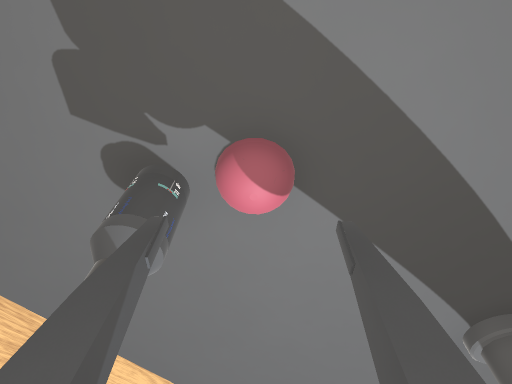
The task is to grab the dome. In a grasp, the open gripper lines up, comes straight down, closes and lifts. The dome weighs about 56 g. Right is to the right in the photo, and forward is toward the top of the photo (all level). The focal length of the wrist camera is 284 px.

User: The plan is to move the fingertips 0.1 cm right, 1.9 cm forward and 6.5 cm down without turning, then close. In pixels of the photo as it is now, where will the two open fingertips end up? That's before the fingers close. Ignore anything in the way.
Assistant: [188, 150] and [324, 154]

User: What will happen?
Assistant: It slips out as the fingers close.
